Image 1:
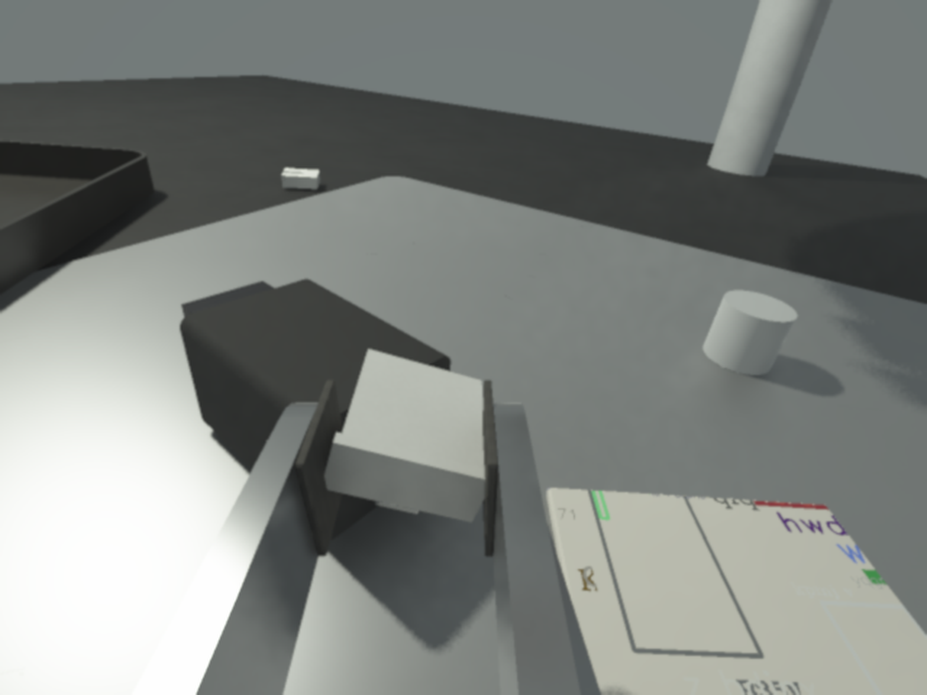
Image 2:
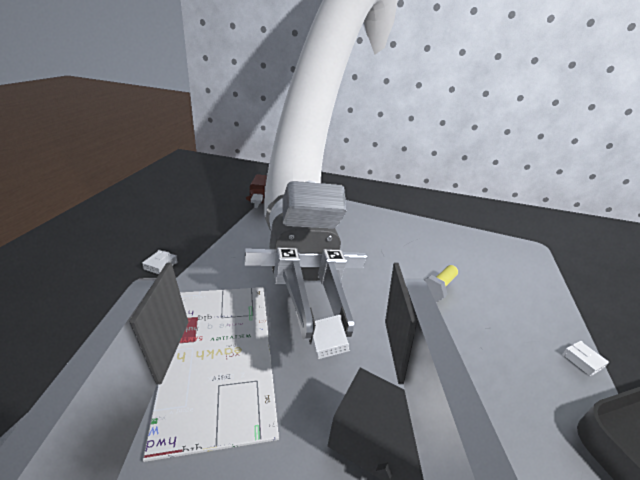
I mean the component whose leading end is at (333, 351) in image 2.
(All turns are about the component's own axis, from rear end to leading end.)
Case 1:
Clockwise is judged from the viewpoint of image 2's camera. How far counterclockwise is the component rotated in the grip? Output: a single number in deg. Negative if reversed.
19
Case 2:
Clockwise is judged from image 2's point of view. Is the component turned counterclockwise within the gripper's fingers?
yes
